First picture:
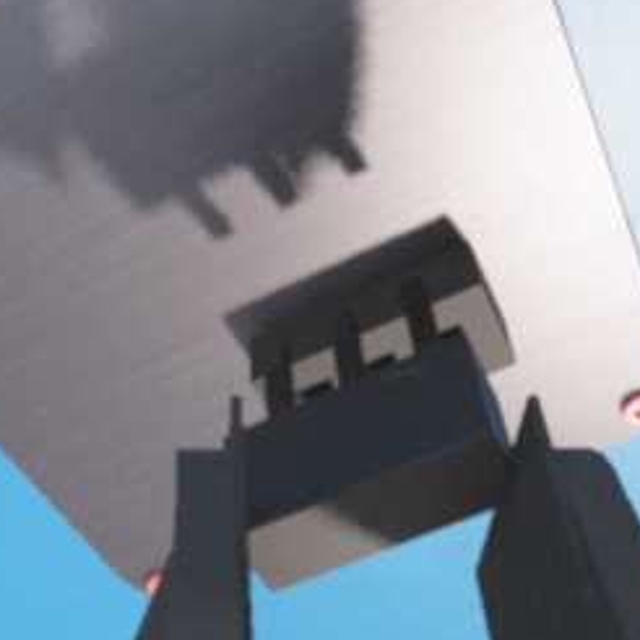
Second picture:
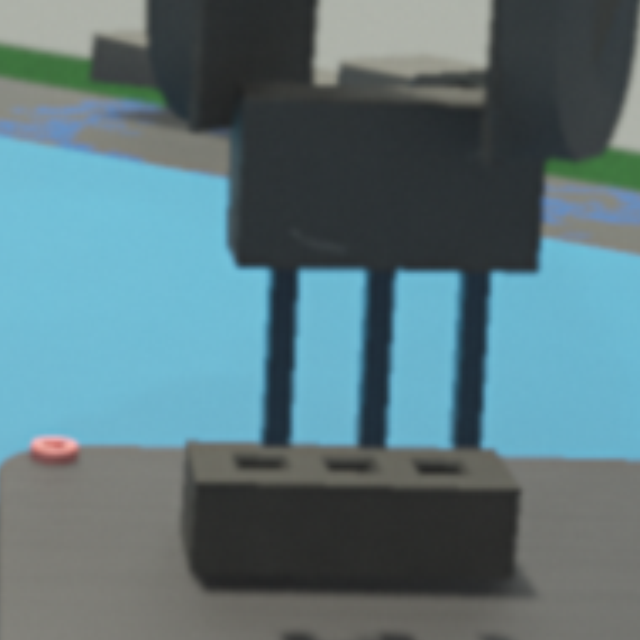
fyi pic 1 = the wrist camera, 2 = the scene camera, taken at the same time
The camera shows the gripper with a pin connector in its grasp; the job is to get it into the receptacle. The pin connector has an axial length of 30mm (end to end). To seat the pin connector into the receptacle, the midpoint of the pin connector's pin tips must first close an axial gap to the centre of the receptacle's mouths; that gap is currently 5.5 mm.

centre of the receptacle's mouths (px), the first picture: (382, 373)
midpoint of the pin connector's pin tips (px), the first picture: (343, 320)
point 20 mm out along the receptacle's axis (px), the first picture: (399, 493)
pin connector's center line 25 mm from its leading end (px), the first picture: (368, 483)
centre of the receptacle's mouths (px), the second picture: (351, 464)
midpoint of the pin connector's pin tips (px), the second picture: (371, 445)
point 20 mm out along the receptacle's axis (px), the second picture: (368, 242)
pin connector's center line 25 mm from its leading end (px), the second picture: (386, 148)
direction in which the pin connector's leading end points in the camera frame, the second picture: [-0.06, 0.99, 0.11]
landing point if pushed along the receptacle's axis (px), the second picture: (366, 508)
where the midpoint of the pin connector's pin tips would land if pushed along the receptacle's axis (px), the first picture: (339, 290)
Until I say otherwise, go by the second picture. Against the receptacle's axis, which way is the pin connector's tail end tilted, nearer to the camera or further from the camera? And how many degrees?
0 degrees
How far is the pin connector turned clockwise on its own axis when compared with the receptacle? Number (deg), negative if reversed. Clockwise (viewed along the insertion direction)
-1
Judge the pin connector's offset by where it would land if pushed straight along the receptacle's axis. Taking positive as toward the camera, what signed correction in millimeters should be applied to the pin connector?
-13 mm
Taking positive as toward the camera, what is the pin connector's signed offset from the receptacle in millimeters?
+13 mm
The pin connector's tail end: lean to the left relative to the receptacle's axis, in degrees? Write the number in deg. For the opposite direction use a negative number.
1
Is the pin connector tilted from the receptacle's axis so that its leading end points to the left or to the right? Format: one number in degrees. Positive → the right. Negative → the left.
1
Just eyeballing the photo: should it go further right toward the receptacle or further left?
It should go further left.
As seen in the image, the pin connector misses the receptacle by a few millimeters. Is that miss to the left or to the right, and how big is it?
To the right, 2 mm
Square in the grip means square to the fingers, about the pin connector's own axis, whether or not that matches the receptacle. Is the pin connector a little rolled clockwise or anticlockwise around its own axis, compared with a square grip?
anticlockwise
